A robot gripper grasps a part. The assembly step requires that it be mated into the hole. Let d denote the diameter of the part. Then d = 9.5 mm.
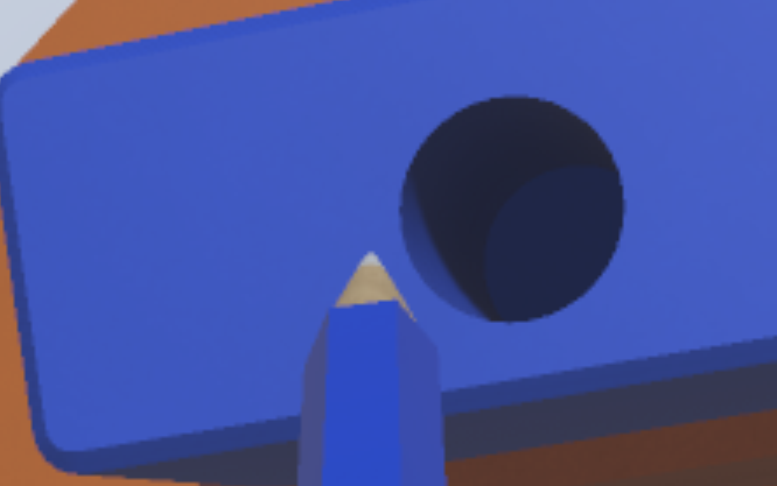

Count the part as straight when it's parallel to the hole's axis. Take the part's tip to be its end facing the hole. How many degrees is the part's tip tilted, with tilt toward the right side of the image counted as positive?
-11°

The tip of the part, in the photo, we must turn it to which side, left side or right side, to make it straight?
right

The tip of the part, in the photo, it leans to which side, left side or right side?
left

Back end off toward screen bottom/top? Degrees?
Toward screen bottom, 28°

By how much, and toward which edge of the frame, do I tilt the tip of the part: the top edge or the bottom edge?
28° toward the bottom edge

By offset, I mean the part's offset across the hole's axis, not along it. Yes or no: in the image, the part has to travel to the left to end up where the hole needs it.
No

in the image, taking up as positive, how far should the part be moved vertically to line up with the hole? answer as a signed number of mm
+3.7 mm

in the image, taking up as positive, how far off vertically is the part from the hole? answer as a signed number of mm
-3.7 mm
